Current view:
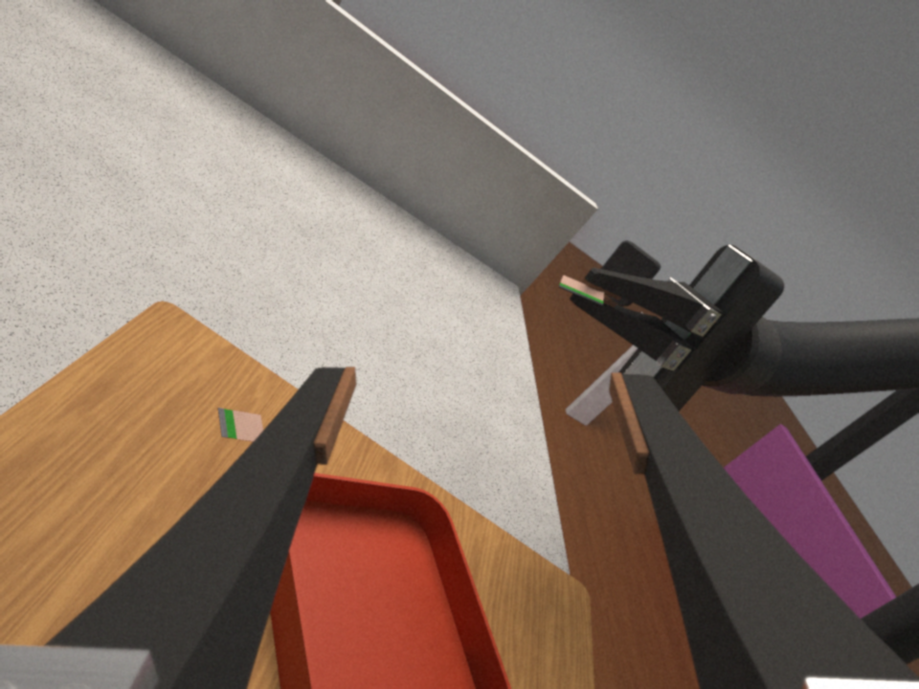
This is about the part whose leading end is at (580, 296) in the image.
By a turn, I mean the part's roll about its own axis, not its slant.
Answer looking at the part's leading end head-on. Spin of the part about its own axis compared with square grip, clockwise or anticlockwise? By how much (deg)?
12° anticlockwise
